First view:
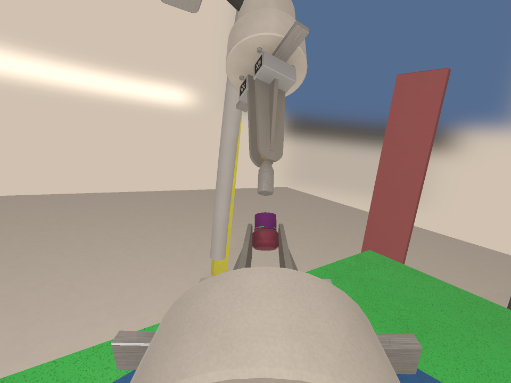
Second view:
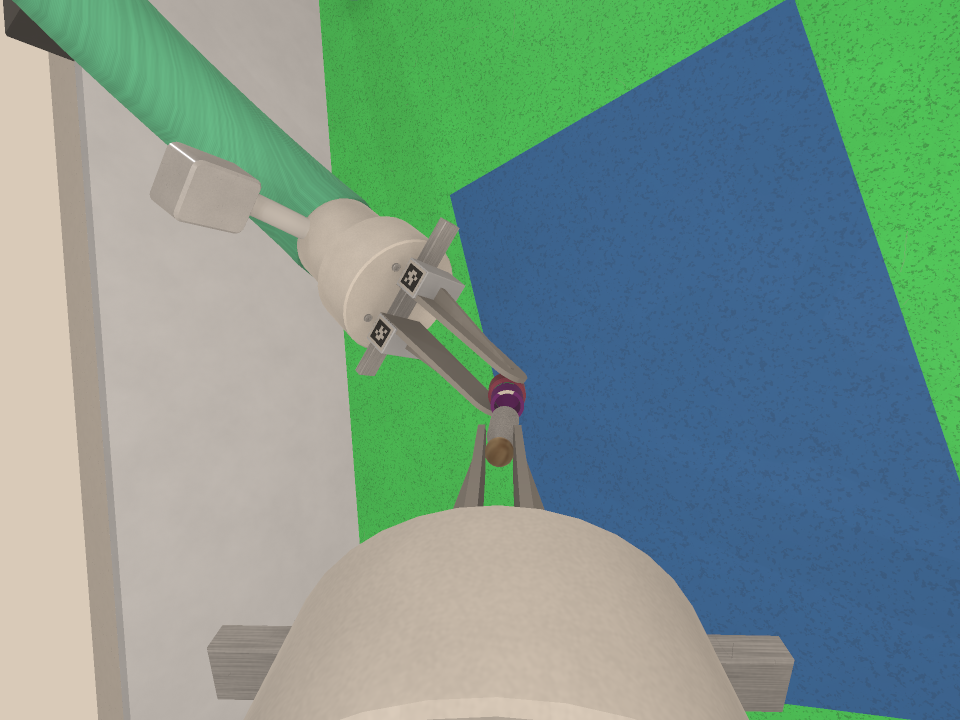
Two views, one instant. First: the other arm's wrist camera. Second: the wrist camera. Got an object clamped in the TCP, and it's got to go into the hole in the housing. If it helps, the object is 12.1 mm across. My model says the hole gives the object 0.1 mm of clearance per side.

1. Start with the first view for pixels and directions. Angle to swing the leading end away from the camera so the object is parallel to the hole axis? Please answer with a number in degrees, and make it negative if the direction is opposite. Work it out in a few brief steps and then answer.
Leading end at (265, 193)
20 mm back along its center line: (266, 169)
If it were straight, that would be at (265, 169)
The difference has a component of 0.8 px towards the camera
At about 0.59 px/mm, that's 0.8 / 0.59 = 1.4 mm
Its back end leans asin(1.4 / 20) = 4° that way, so its leading end points away from the camera
=> -4

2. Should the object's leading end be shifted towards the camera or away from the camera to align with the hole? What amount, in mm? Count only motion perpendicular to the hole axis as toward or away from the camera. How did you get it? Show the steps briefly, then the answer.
The first view: leading end at (265, 193), hole at (265, 215)
The second view: leading end at (505, 418), hole at (507, 406)
Let g be the gap along the axis, d the offset away from the first view's camera, and s the offset to the right in the first view
s ≈ -0.2 mm
In the first view it looks 16.6 mm out along the axis: 0.96 g - 0.29 d = 16.6
In the second view it looks -1.1 mm across the axis (right is positive): 0.83 d - 0.56 s = -1.1
Solving: g = 16.9 mm, d = -1.5 mm
=> 1.5 mm away

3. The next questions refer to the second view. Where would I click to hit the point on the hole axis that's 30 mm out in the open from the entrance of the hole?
(508, 434)

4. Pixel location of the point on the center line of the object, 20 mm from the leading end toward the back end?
(501, 439)

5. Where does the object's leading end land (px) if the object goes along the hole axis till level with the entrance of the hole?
(504, 404)

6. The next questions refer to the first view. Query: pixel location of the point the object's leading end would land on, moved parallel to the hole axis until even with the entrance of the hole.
(265, 215)
